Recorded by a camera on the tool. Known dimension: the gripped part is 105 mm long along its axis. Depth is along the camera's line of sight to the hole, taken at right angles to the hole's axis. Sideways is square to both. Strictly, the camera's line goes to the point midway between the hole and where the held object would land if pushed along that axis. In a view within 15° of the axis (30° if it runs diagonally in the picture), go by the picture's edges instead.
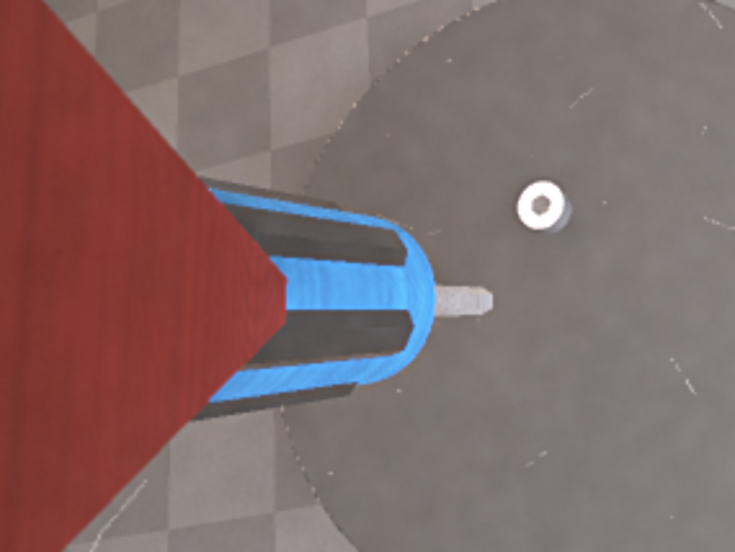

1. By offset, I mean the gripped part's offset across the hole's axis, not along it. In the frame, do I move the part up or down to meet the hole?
up
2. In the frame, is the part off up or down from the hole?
down
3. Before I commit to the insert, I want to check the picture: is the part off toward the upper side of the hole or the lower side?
It's off toward the lower side in the picture.
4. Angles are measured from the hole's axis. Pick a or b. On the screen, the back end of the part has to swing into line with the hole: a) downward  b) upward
b
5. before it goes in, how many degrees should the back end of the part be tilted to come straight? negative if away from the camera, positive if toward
-8°
